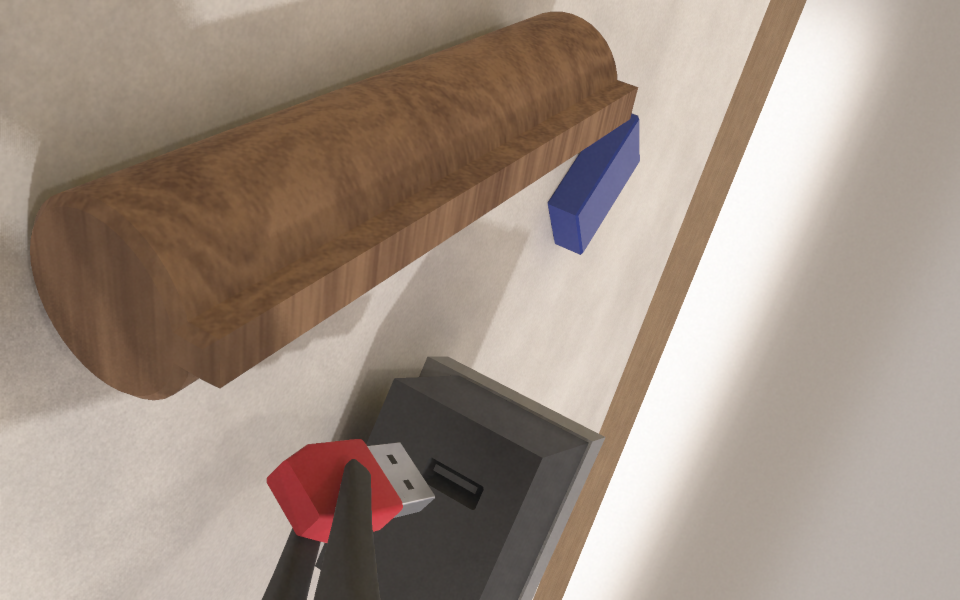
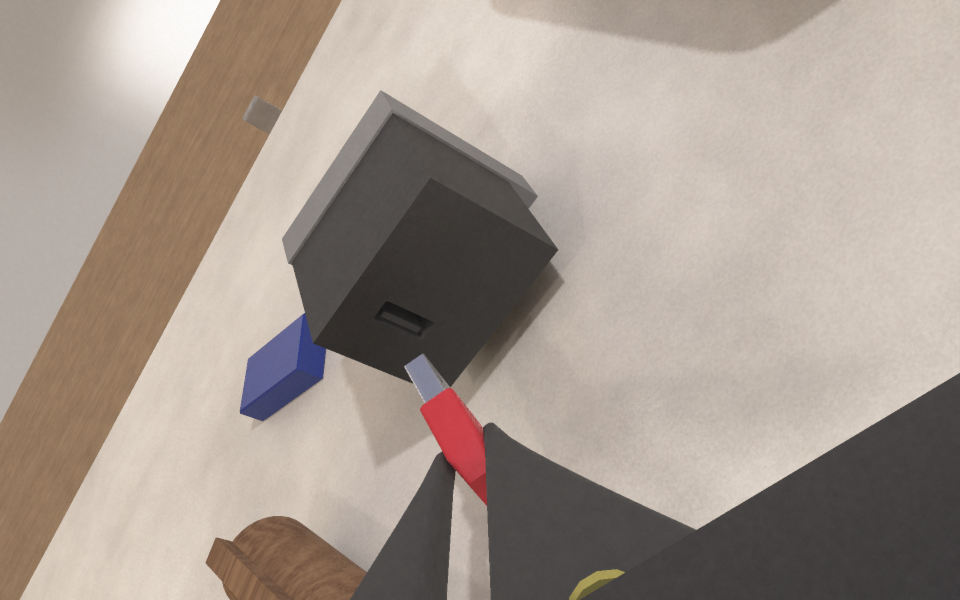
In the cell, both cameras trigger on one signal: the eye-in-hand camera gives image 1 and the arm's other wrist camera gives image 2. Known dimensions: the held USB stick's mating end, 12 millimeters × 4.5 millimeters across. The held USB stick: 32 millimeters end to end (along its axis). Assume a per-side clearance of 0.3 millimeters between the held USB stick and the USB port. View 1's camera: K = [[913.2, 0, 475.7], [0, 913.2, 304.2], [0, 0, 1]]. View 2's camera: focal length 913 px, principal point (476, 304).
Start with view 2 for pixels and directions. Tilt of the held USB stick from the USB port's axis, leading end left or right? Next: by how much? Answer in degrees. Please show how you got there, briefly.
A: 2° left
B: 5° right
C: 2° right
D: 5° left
Leading end at (427, 376)
20 mm back along its center line: (466, 444)
If it were straight, that would be at (455, 444)
The difference has a component of 10.6 px right
At about 5.62 px/mm, that's 10.6 / 5.62 = 1.9 mm
Its rear end leans asin(1.9 / 20) = 5° that way, so its leading end points left
=> D
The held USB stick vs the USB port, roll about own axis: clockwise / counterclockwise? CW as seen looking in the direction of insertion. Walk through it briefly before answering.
Across its leading end, its midline runs from (417, 383) to (436, 369)
Matched to the USB port, that would run from (420, 385) to (433, 367)
So it's rolled about 25° clockwise
=> Clockwise
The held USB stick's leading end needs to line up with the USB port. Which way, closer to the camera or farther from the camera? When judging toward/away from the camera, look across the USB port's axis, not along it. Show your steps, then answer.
View 2: leading end at (427, 376), USB port at (404, 321)
View 1: leading end at (409, 476), USB port at (451, 483)
Let g be the gap along the axis, d the offset away from view 2's camera, and s the offset to the right in view 2
s ≈ 0.0 mm
In view 2 it looks 11.7 mm out along the axis: 0.6 g + 0.8 d = 11.7
In view 1 it looks -3.4 mm across the axis (down is positive): -0.99 d + 0.16 s = -3.4
Solving: g = 14.9 mm, d = 3.4 mm
=> Closer
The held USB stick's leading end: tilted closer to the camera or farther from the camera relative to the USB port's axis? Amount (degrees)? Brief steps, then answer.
If it were straight, the held USB stick would be seen about 41° from end-on
It's seen about 45° from end-on
Its rear end leans 45 - 41 = 4° farther from the camera, so its leading end points closer to the camera
=> Closer, 4°
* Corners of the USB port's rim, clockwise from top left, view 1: (429, 456), (484, 487), (474, 511), (419, 479)
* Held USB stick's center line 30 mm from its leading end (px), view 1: (299, 496)
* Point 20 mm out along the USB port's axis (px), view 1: (404, 498)
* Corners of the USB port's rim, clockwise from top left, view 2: (386, 300), (435, 322), (421, 340), (372, 319)
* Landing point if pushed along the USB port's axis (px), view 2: (409, 333)
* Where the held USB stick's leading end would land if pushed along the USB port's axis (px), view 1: (444, 467)
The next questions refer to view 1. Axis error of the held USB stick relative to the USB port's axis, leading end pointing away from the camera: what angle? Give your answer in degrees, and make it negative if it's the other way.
-6
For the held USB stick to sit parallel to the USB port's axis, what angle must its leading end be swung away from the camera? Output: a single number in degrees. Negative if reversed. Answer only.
6
